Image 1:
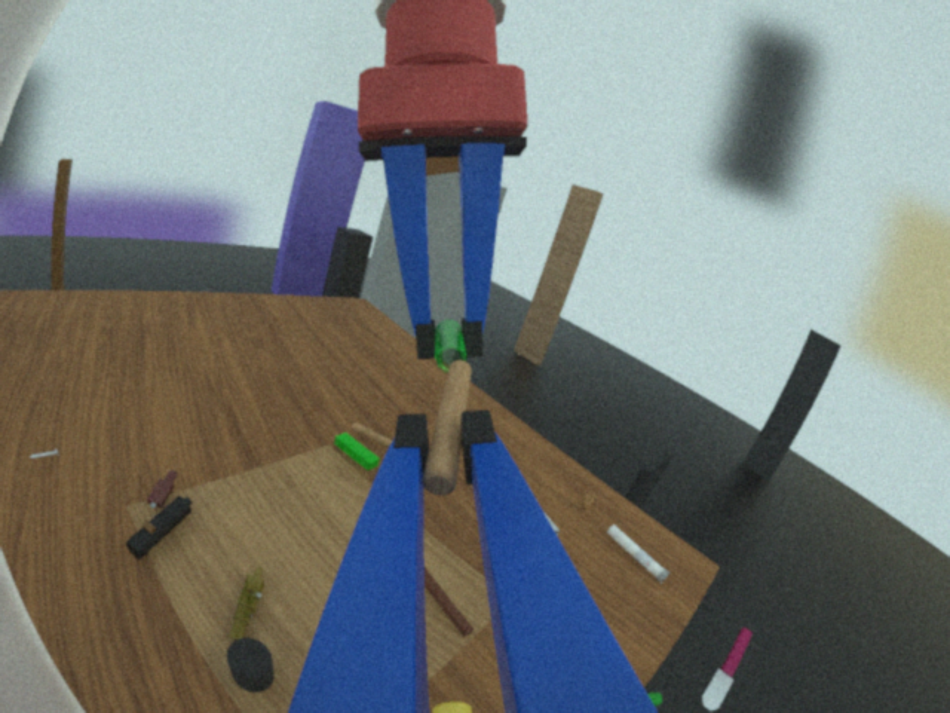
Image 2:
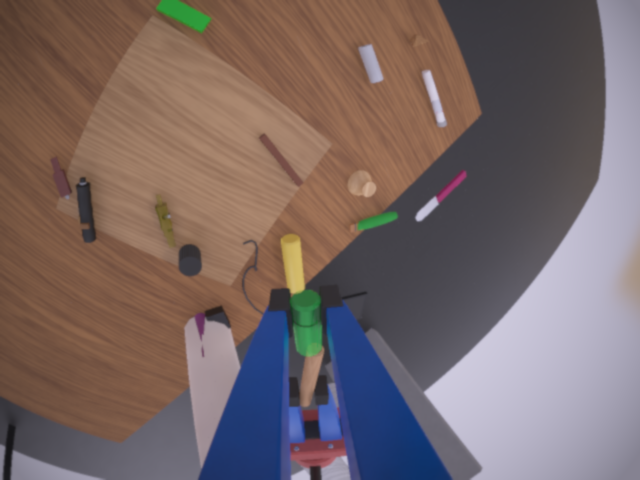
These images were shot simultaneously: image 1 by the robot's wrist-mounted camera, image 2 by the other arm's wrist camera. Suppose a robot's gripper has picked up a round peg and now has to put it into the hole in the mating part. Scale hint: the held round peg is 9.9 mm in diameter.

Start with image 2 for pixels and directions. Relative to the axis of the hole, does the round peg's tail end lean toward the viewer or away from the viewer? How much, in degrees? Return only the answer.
0°

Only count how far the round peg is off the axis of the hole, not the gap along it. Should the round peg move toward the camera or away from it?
toward

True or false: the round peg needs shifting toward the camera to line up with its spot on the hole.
True

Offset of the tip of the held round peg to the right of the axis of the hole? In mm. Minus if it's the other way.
3.7

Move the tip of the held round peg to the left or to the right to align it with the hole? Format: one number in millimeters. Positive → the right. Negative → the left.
-3.7
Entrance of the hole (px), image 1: (451,359)
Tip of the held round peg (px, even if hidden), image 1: (460,369)
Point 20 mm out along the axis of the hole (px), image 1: (453,379)
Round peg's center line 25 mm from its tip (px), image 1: (455,396)
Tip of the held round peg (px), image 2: (315,348)
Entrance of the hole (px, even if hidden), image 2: (308,346)
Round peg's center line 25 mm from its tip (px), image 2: (311,369)
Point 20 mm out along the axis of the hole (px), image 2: (310,364)
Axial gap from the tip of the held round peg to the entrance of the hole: 6.0 mm
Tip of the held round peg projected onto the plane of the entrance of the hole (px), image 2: (315,342)
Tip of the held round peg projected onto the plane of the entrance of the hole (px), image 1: (459,363)

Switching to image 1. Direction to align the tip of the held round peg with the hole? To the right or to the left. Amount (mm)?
3.6 mm left

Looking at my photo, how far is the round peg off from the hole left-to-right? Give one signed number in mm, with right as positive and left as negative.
+3.6 mm
